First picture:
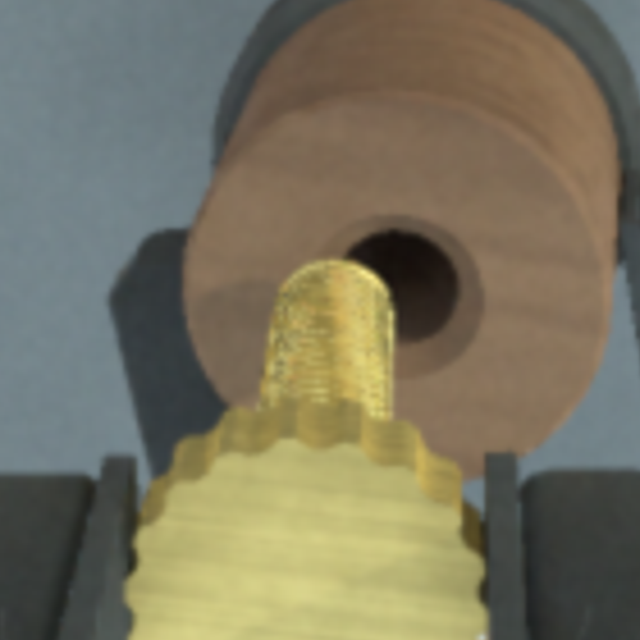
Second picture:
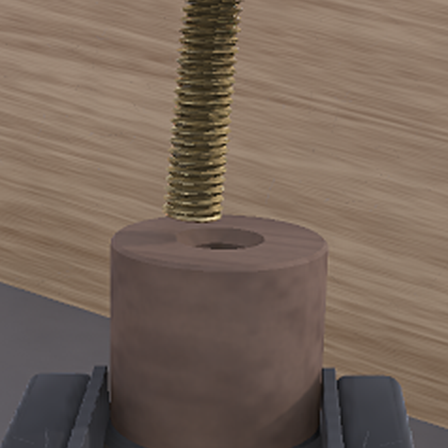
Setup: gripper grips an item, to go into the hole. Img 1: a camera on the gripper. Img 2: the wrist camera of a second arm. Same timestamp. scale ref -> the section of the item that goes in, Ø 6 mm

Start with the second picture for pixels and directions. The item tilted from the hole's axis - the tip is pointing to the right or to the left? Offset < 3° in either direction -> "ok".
Left
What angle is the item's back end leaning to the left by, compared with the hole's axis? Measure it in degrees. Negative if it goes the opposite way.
-4.2
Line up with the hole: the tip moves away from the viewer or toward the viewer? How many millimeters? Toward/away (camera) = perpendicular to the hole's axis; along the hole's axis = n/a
Toward, 0.5 mm
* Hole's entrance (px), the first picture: [395, 297]
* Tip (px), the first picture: [333, 313]
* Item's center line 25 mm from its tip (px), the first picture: [310, 556]
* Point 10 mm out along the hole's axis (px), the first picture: [374, 380]
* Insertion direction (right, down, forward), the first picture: [0.12, -0.30, 0.95]
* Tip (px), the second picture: [192, 215]
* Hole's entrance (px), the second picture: [219, 238]
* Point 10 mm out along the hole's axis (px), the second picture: [222, 137]
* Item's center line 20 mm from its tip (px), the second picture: [211, 9]
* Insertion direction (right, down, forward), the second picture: [-0.03, 0.97, 0.24]
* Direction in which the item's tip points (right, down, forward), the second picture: [-0.10, 0.96, 0.26]
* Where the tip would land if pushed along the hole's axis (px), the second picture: [191, 236]
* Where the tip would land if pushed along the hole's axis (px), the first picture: [338, 297]
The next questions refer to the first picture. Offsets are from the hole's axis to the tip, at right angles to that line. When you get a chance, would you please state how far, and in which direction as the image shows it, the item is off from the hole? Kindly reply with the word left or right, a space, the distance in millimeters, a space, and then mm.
left 2.7 mm
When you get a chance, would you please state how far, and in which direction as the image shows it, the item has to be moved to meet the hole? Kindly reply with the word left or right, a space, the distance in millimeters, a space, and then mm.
right 2.7 mm
